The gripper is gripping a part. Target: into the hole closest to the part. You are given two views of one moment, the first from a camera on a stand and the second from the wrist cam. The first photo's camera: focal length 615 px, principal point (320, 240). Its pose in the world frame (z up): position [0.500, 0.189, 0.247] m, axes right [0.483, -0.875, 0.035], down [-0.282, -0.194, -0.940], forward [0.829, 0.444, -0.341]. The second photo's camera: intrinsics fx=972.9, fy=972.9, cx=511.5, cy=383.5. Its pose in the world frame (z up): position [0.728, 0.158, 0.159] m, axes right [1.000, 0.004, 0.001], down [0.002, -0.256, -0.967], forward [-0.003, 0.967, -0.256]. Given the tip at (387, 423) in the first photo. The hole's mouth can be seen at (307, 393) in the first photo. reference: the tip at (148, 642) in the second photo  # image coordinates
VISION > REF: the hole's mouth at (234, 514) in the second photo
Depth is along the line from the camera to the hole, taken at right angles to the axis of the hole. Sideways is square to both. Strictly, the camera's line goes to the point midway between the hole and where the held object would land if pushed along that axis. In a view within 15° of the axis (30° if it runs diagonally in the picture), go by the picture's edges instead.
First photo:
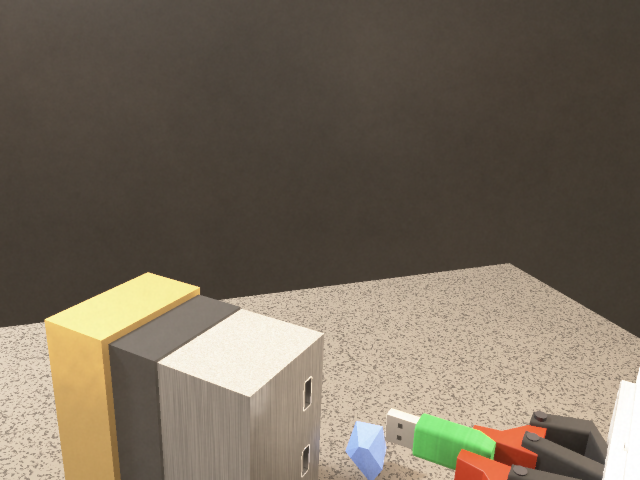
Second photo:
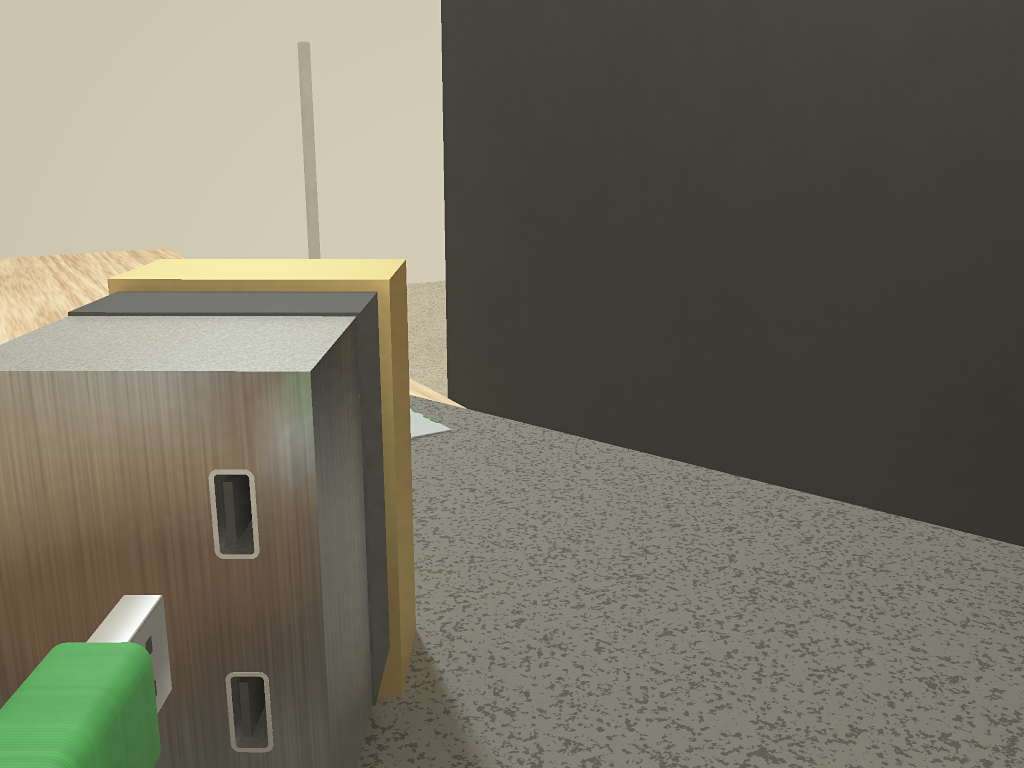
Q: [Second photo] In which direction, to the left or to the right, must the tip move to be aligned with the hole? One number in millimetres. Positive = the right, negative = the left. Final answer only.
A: 0
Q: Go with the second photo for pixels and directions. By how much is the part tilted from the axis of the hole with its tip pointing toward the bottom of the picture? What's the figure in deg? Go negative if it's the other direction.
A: 0.3
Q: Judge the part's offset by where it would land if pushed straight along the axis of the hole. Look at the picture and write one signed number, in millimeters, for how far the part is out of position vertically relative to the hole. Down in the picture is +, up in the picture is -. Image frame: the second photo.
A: +1 mm
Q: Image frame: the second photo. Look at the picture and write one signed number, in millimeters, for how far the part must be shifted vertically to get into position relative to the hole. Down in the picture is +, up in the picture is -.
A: -1 mm
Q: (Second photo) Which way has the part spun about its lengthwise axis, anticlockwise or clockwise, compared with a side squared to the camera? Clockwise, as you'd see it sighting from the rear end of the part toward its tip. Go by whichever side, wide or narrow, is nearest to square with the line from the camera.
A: Anticlockwise
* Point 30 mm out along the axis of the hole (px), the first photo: (375, 417)
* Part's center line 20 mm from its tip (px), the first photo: (438, 440)
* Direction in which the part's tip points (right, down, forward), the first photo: [-0.89, -0.18, 0.43]
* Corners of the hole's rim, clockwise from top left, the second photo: (213, 474), (248, 474), (254, 554), (220, 554)
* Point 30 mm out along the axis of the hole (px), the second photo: (163, 613)
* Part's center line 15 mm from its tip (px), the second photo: (95, 720)
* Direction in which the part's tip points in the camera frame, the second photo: [-0.02, -0.25, 0.97]
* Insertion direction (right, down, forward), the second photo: [0.00, -0.26, 0.97]
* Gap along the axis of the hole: 35 mm
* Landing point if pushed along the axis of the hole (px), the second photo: (235, 520)
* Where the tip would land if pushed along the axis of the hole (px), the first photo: (307, 395)
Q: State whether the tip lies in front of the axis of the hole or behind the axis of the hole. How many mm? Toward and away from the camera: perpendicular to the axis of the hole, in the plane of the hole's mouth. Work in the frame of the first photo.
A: 1 mm behind
